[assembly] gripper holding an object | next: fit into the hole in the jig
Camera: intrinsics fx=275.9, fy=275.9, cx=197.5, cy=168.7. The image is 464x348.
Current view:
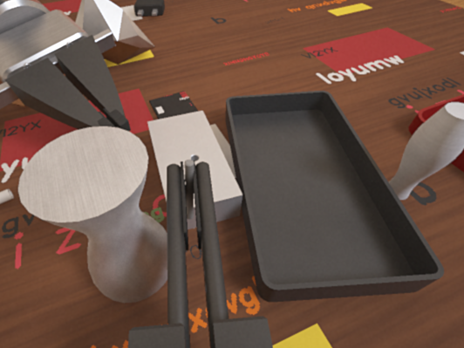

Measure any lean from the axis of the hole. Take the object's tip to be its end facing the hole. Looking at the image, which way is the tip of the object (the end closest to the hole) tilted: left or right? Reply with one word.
left
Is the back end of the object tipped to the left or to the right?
right
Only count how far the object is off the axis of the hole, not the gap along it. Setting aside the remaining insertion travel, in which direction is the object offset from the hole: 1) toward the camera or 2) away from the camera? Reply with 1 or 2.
1
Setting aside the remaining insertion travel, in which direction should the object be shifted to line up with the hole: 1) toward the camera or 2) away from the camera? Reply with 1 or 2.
2
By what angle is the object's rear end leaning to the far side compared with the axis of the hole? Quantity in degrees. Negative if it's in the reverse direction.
0
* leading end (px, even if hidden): [189, 216]
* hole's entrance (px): [194, 157]
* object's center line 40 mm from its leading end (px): [189, 171]
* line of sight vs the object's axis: 32 deg
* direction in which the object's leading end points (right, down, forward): [-0.01, 0.67, 0.75]
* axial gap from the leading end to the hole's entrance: 1.2 mm
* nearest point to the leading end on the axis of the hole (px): [194, 156]
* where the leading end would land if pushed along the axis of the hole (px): [190, 218]
